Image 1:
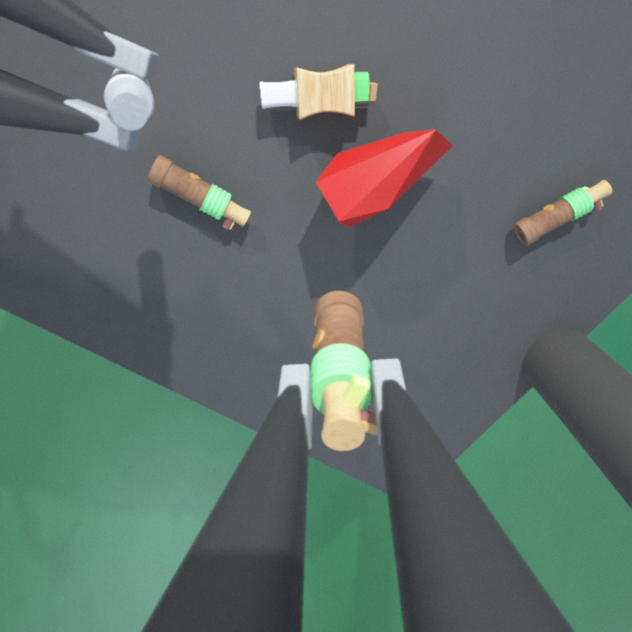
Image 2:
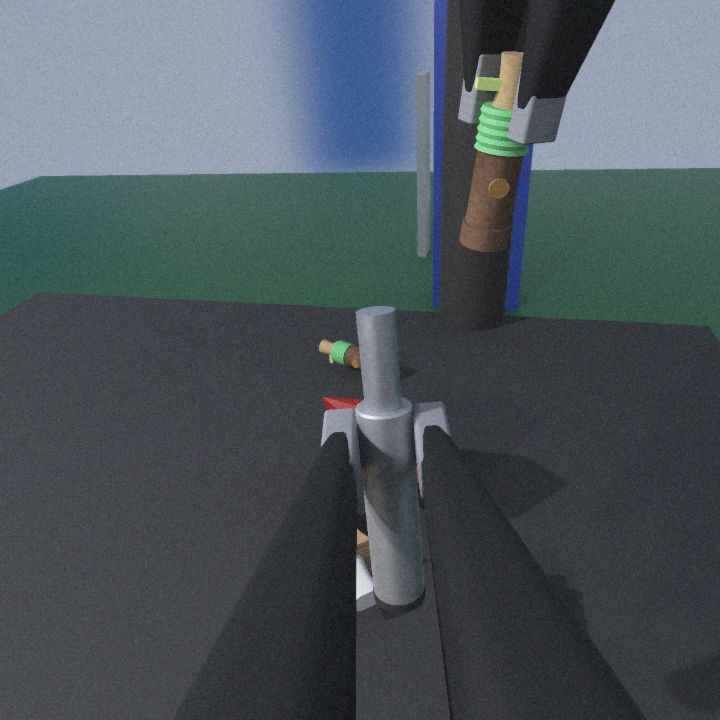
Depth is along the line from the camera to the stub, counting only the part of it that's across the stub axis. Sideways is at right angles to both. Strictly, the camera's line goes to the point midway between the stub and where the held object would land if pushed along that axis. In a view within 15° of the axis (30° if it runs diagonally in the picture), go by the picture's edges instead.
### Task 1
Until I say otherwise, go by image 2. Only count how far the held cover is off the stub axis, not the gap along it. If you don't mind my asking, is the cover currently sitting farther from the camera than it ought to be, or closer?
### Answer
farther
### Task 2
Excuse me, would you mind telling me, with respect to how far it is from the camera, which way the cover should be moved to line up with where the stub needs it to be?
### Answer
Nearer the camera
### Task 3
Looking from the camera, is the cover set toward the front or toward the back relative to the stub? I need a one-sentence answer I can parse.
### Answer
It is set toward the back.
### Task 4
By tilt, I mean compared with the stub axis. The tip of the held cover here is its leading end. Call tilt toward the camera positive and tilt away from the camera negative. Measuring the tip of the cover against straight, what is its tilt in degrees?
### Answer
-17°
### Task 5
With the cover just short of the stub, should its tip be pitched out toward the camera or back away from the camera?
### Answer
Out toward the camera
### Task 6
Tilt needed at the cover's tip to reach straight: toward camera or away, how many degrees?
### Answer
Toward, 17°
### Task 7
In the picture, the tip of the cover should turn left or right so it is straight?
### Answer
right
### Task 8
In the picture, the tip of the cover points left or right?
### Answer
left
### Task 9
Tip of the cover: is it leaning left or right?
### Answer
Left.
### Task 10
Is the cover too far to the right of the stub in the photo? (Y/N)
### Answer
Y
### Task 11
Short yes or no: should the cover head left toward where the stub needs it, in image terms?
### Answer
Yes
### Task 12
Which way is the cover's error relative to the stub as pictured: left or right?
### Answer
Right
